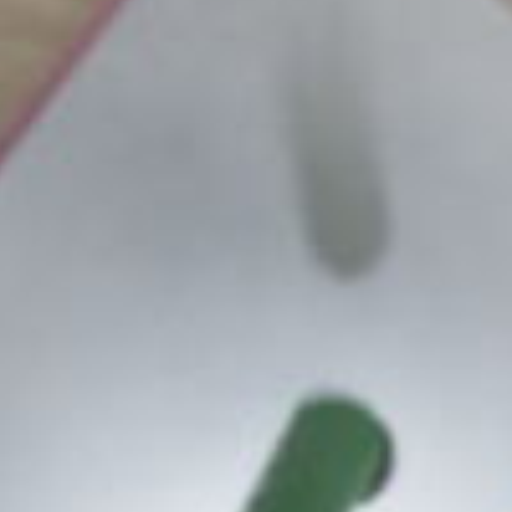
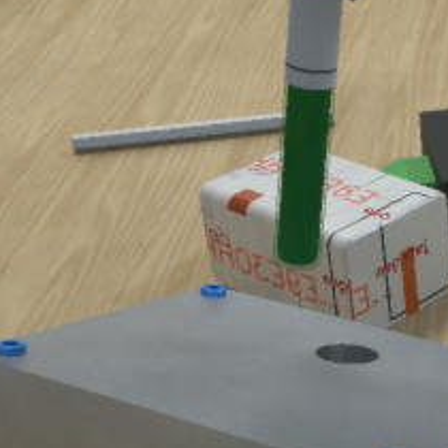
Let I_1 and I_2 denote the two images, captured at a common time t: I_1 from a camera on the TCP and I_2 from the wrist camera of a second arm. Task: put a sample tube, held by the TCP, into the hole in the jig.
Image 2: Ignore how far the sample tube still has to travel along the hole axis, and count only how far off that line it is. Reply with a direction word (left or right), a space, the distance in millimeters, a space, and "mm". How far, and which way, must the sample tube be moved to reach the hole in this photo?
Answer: right 10.4 mm

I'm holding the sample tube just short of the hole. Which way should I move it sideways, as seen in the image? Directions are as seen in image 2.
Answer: Right.

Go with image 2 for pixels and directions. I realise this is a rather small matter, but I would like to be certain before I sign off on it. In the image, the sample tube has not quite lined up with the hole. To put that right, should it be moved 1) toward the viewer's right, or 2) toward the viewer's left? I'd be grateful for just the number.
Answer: 1

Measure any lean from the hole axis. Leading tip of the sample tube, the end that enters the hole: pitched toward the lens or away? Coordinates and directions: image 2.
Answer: Away

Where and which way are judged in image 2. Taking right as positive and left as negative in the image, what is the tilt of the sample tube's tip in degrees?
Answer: -2°

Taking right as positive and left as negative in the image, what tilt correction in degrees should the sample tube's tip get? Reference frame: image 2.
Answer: 2°
